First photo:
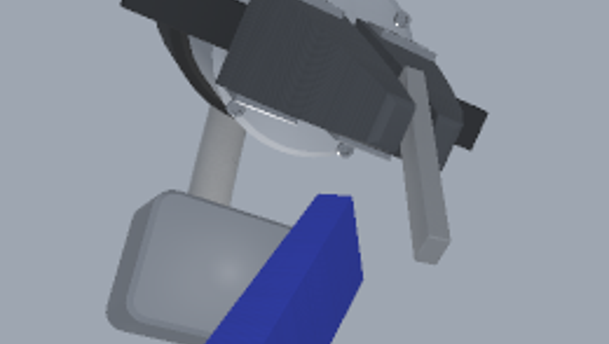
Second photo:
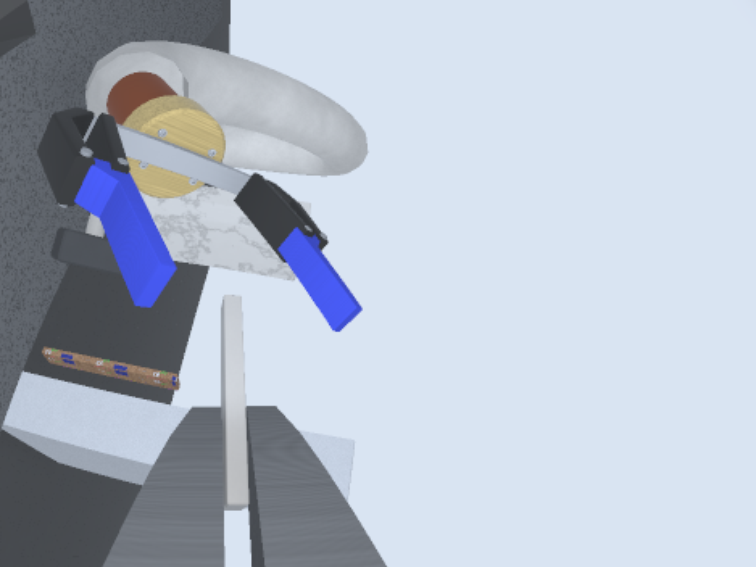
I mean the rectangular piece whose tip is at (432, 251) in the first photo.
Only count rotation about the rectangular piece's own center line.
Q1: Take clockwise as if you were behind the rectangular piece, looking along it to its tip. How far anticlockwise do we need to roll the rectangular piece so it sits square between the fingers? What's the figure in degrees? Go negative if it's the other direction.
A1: +8
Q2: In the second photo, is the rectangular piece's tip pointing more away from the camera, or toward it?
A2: Away
